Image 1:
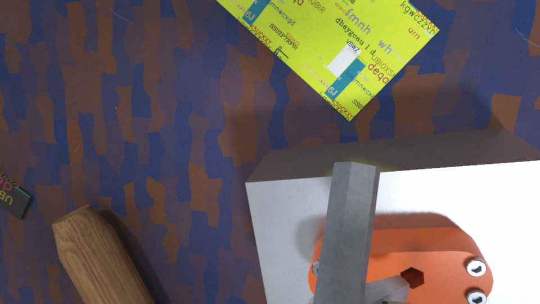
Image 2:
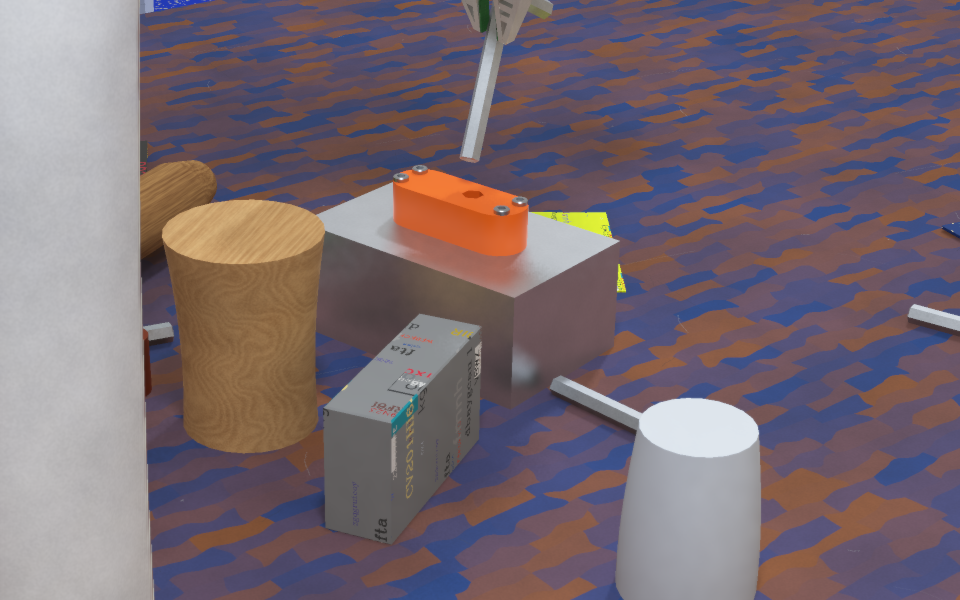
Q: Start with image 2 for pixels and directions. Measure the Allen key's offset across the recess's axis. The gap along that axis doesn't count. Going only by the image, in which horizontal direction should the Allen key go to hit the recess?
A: Rightward

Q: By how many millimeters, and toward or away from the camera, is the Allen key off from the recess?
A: 6.8 mm away from the camera.

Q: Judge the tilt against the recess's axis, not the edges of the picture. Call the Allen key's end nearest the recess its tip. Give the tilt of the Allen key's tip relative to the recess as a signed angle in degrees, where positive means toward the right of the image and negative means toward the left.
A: -11°

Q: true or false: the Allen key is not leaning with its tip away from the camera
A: true

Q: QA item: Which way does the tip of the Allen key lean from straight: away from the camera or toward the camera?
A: The tip leans 31° toward the camera.
